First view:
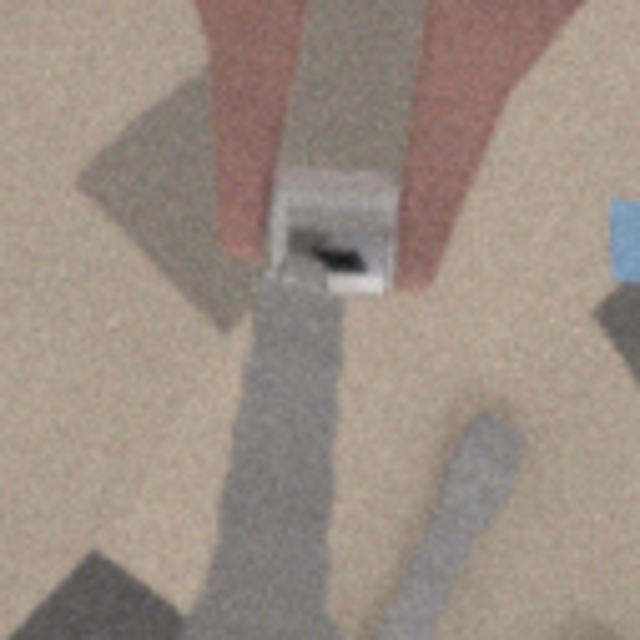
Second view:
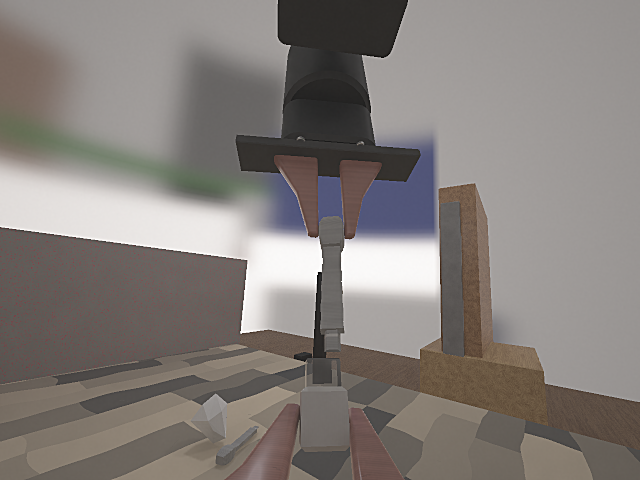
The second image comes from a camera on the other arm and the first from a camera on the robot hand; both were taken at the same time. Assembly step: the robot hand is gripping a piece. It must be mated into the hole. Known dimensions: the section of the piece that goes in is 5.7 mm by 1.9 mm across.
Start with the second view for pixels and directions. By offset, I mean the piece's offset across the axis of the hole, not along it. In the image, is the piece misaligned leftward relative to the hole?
No
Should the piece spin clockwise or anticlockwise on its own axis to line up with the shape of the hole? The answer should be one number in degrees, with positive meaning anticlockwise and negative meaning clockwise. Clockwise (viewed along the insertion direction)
+13
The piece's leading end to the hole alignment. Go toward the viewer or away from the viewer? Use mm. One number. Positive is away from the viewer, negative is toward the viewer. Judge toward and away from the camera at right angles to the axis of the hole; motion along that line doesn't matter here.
-0.4
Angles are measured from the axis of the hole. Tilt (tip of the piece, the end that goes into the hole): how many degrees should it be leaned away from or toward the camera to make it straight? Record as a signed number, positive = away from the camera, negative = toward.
16°
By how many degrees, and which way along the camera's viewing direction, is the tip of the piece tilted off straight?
16° toward the camera
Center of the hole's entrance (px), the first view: (337, 261)
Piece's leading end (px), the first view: (304, 265)
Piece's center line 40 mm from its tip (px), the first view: (270, 544)
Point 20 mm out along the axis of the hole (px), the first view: (346, 320)
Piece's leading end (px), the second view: (332, 350)
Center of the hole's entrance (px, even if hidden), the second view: (322, 359)
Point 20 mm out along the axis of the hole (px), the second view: (321, 300)
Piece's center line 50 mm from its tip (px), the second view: (331, 246)
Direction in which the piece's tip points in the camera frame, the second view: [-0.03, 0.69, -0.73]
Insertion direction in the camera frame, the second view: [0.01, 0.86, -0.51]
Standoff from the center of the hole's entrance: 2.6 mm
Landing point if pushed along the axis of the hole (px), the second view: (332, 359)
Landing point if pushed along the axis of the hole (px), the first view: (304, 258)
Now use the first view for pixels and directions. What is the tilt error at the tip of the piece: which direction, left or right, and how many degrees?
Right, 6°
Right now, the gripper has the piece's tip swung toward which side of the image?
Right
